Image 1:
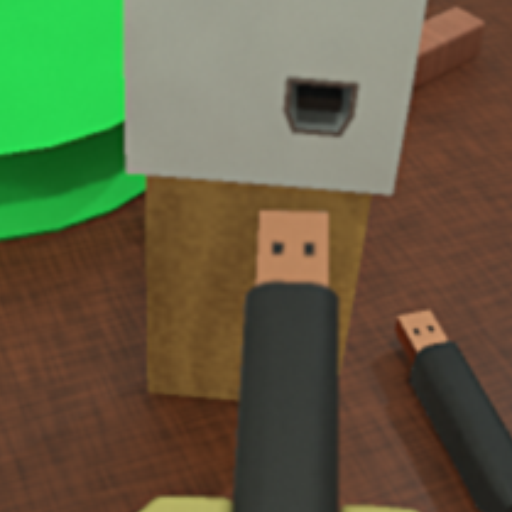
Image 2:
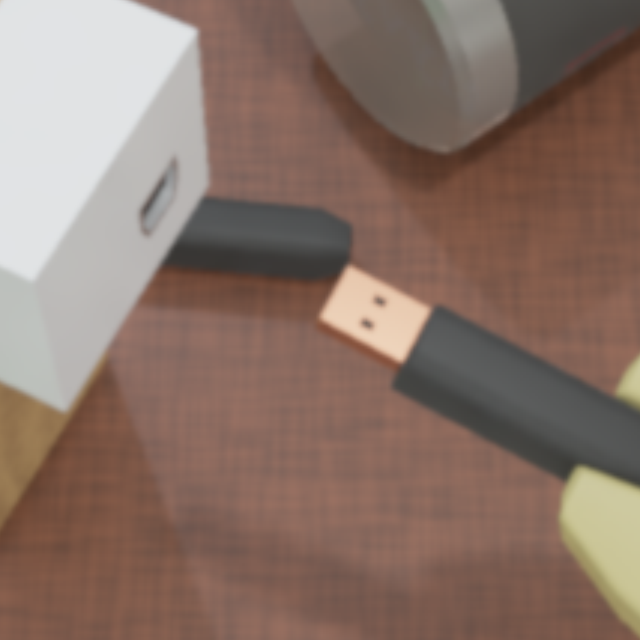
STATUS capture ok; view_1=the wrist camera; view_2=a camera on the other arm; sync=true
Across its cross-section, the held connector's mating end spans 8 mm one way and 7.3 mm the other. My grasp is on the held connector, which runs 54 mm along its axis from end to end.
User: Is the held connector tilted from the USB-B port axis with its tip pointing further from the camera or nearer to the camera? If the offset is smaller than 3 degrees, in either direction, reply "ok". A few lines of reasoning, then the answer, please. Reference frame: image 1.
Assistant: Tip at [293, 229]
30 mm back along its center line: [287, 456]
If it were straight, that would be at [285, 425]
The difference has a component of 35.1 px further from the camera
At about 6.08 px/mm, that's 35.1 / 6.08 = 5.8 mm
Its rear end leans asin(5.8 / 30) = 11° that way, so its tip points nearer to the camera
Final answer: nearer
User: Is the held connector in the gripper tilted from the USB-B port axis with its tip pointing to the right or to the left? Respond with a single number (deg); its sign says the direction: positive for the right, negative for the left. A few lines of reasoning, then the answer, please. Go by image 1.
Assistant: Tip at [293, 229]
30 mm back along its center line: [287, 456]
If it were straight, that would be at [285, 425]
The difference has a component of 2.0 px to the right
At about 9.88 px/mm, that's 2.0 / 9.88 = 0.2 mm
Its rear end leans asin(0.2 / 30) = 0° that way
Final answer: 0
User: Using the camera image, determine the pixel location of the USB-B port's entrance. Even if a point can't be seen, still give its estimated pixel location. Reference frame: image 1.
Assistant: [319, 107]
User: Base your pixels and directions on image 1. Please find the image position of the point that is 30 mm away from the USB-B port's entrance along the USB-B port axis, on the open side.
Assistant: [318, 250]
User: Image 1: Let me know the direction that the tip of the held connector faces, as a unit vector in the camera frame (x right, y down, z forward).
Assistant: [0.06, -0.80, 0.60]
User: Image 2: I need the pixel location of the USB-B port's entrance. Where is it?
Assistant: [159, 200]
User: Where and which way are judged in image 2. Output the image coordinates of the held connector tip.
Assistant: [329, 301]
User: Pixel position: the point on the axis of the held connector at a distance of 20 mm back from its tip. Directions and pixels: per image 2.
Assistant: [467, 375]
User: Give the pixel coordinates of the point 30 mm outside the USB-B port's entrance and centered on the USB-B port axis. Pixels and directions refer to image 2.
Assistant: [364, 293]
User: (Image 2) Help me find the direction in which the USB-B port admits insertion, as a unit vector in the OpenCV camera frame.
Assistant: [-0.87, -0.42, 0.25]
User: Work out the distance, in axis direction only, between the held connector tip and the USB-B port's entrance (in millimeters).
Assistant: 26.5
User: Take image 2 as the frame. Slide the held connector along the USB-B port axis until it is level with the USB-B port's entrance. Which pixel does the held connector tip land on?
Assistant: [148, 218]
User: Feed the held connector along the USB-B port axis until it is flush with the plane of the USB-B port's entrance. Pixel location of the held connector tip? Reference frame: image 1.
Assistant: [297, 106]
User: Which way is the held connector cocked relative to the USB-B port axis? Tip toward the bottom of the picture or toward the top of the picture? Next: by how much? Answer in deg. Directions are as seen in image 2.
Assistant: 4 degrees up
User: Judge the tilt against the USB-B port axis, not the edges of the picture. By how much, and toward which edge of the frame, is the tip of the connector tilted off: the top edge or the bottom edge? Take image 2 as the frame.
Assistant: 4° toward the top edge
